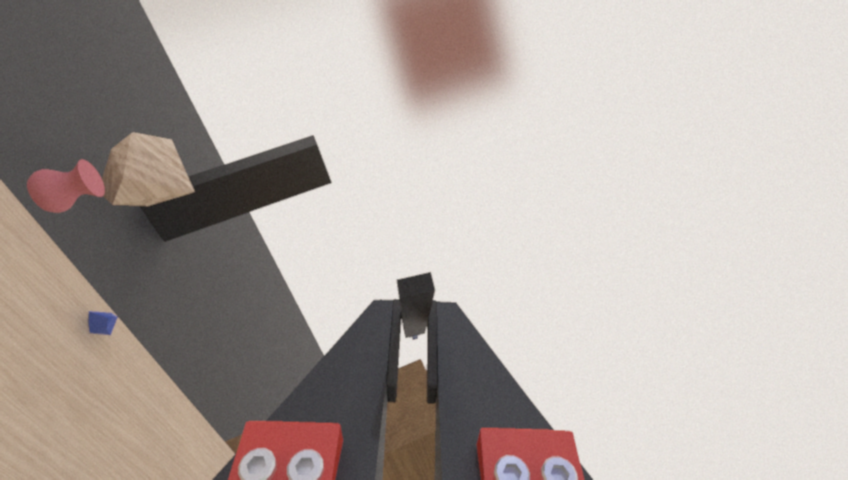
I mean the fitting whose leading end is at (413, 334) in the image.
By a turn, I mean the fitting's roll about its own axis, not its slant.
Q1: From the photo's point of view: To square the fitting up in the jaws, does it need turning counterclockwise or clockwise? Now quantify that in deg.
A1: 15° clockwise
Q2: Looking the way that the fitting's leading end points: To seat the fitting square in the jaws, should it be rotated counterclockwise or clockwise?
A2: Clockwise
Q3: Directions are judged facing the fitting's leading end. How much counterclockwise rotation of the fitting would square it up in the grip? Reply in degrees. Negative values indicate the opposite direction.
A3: +15
